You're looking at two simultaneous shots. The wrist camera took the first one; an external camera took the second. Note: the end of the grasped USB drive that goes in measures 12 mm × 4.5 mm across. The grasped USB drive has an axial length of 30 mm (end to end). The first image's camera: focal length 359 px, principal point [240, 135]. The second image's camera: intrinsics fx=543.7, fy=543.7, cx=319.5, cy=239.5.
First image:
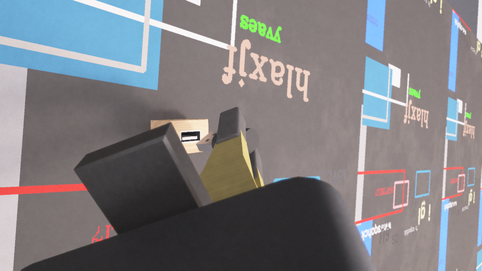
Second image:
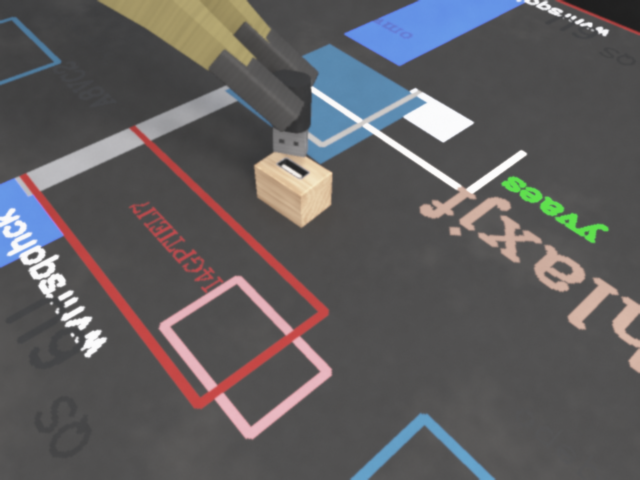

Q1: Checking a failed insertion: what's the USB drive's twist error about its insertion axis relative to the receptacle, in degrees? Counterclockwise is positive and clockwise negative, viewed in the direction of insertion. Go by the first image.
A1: 29°

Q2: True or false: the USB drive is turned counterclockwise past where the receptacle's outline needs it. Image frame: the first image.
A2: True

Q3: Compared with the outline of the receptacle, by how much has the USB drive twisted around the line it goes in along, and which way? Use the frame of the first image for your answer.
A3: Anticlockwise, 29°.

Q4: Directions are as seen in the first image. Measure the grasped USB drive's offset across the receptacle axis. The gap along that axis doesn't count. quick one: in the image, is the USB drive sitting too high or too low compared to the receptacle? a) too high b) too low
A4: b

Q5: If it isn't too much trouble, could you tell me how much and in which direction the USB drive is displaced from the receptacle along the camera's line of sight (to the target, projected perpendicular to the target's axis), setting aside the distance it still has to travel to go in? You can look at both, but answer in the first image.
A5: 1.2 mm away from the camera

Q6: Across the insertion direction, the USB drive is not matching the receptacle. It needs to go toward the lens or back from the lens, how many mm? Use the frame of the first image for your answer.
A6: Toward the lens, 1.2 mm.

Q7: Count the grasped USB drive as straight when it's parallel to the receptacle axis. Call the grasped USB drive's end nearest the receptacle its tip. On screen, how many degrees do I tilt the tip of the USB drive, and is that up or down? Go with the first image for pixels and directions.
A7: 2°, up

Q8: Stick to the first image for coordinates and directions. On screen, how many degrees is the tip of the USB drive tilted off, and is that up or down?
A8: 2°, down

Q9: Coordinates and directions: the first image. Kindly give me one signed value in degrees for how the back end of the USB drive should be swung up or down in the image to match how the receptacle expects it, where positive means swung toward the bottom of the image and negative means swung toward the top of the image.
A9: +2°
